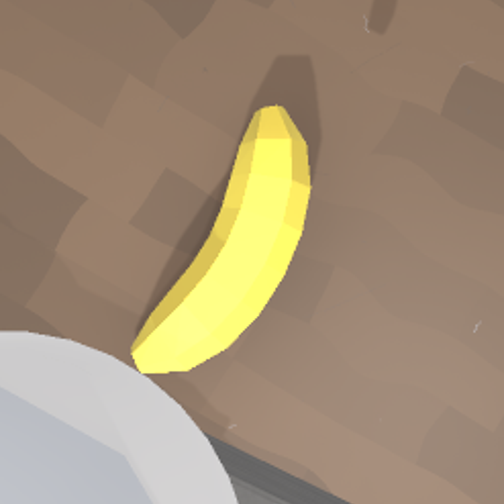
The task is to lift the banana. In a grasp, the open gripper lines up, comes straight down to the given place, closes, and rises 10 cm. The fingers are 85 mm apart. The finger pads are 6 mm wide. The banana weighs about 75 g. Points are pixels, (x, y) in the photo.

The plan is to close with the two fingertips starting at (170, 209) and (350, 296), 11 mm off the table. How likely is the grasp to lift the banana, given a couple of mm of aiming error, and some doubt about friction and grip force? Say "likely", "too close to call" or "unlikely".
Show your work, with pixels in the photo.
Way in: clear.
The fingers overlap it by 20 mm from their tips.
Width at the pads: 35 mm
Once gripped, the pads press on it head-on.
Weight: about 75 g
Center of mass: (236, 250), 5 mm horizontally from the middle of where it's gripped
The pads can hold that.
Answer: likely
